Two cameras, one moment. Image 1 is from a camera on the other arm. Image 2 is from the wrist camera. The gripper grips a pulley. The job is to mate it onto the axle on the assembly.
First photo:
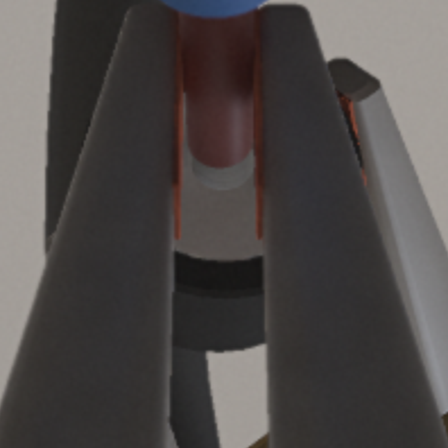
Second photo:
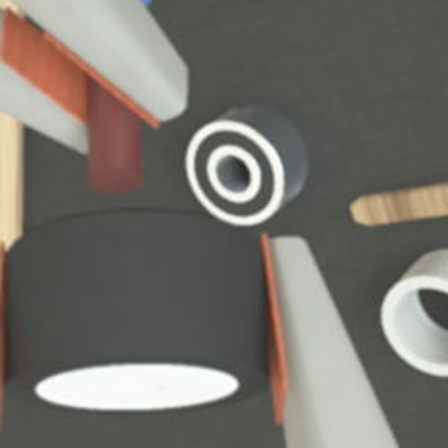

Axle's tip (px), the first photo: (220, 139)
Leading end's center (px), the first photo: (222, 160)
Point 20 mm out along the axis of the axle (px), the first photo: (222, 214)
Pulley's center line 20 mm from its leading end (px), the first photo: (214, 222)
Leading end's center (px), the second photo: (133, 253)
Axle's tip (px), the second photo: (115, 181)
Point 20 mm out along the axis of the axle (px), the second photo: (121, 300)
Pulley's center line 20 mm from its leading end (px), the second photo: (136, 381)
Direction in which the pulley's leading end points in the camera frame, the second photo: [-0.03, -0.94, 0.35]
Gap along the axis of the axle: 11.3 mm
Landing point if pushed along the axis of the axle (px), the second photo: (130, 188)
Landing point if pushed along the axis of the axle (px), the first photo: (221, 116)

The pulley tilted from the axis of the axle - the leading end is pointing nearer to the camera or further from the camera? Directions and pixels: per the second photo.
Nearer

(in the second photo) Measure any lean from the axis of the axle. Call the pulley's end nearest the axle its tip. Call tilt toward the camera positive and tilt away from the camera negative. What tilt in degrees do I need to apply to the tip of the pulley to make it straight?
-5°

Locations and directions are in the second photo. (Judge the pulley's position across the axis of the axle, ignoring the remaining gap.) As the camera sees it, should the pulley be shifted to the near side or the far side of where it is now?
the near side

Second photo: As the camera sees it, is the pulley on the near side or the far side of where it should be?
the far side

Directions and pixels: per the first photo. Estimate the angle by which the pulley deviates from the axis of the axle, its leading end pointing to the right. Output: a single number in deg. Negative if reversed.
4

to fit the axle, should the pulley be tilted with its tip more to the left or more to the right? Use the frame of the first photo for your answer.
left
